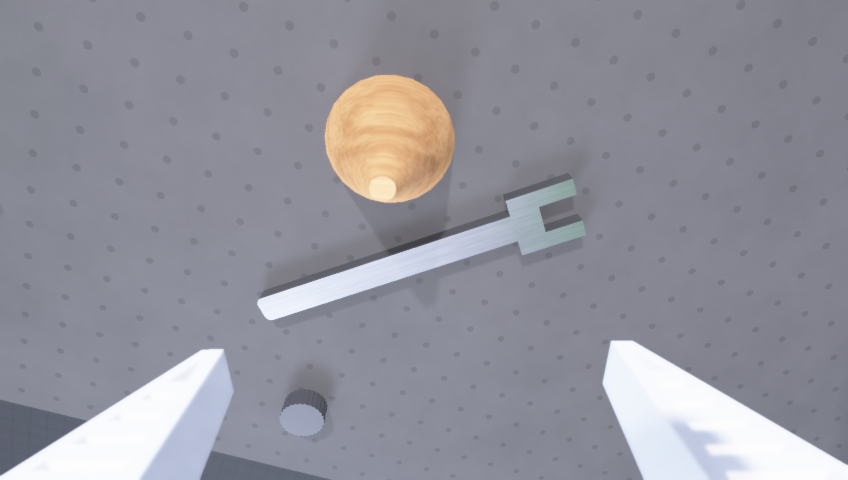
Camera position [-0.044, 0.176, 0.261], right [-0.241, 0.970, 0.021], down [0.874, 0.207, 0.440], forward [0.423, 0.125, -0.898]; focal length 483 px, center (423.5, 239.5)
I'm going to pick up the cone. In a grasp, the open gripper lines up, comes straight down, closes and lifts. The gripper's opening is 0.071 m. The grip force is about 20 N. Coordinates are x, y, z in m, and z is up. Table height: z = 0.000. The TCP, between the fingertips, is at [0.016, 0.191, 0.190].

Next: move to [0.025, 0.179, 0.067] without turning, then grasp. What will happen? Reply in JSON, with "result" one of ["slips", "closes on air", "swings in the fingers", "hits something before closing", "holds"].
{"result": "holds"}
